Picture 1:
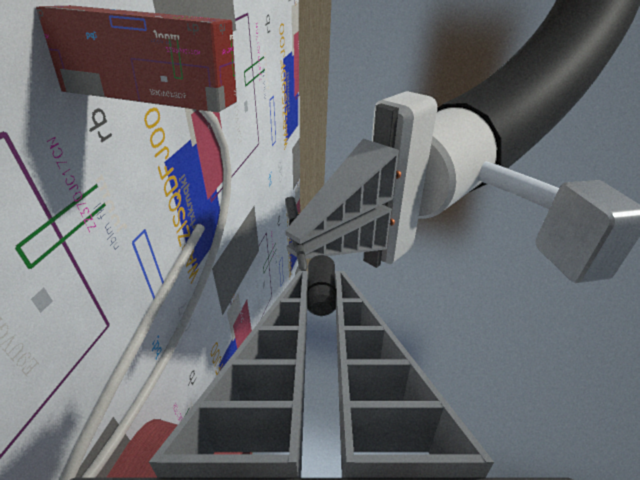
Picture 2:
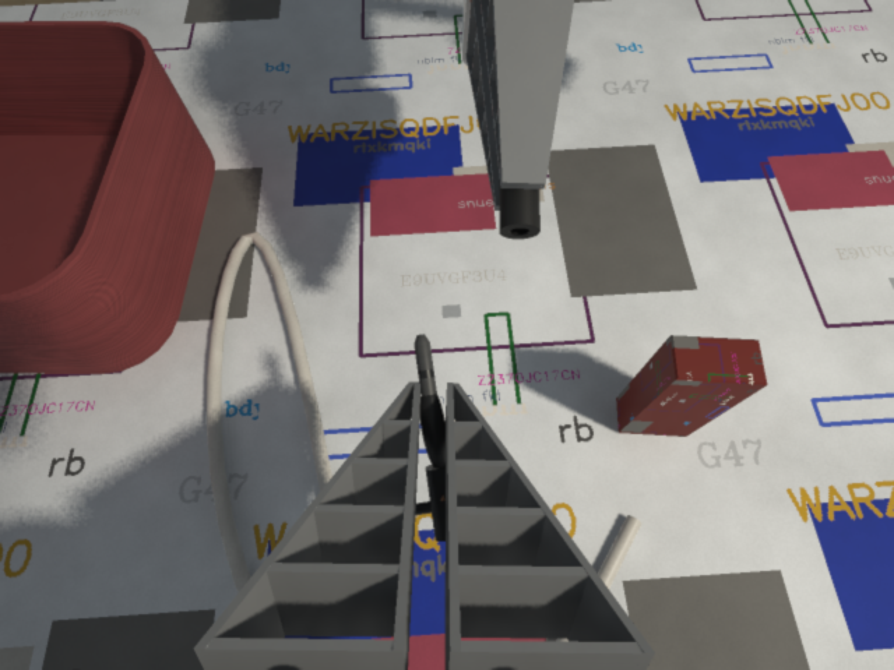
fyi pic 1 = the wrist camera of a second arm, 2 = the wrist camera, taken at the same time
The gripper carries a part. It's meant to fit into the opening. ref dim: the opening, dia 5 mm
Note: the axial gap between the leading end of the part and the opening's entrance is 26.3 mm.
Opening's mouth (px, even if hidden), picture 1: [321, 265]
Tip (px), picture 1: [303, 270]
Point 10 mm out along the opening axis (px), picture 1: [321, 250]
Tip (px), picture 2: [420, 334]
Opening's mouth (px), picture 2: [519, 231]
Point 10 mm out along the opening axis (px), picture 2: [519, 268]
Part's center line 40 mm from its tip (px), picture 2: [441, 482]
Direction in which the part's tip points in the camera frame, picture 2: [-0.14, -0.99, 0.00]
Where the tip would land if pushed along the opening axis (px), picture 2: [423, 241]
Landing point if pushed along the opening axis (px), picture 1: [301, 309]
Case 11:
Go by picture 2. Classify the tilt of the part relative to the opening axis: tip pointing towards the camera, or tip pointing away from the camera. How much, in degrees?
Towards, 11°
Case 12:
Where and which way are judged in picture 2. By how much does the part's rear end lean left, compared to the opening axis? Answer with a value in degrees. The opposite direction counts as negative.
-9
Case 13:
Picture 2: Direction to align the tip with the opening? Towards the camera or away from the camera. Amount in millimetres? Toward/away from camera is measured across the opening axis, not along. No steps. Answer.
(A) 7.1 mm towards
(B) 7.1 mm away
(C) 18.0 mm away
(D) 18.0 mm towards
A
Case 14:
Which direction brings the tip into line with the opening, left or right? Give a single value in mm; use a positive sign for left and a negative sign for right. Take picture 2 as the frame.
-25.8
